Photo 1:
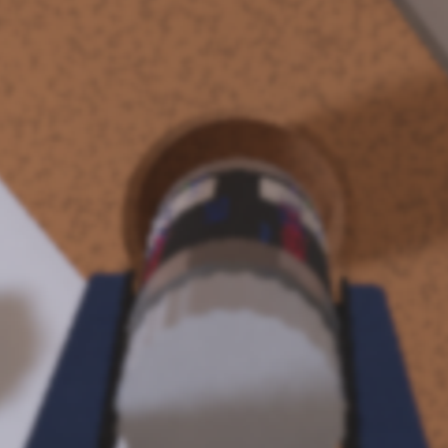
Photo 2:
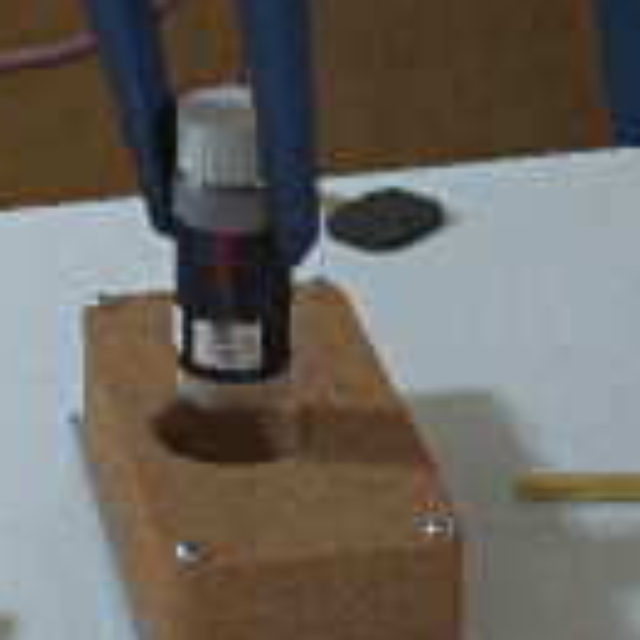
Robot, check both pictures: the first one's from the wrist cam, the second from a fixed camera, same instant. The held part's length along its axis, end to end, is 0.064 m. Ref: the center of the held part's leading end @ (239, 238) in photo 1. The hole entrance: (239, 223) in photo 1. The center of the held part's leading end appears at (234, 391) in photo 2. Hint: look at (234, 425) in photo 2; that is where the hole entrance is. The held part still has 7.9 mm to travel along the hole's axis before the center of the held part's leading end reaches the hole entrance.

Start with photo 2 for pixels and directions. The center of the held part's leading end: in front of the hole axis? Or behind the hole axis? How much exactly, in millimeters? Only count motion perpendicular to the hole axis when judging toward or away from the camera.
0 mm
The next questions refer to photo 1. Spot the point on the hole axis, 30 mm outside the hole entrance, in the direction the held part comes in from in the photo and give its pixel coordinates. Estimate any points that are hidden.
(237, 287)
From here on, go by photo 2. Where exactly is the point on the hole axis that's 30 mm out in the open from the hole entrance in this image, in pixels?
(233, 295)
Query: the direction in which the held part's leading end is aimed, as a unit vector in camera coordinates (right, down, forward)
[0.02, 0.94, 0.33]
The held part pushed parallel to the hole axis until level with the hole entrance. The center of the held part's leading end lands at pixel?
(234, 425)
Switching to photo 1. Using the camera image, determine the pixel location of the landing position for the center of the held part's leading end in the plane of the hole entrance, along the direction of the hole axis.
(239, 223)
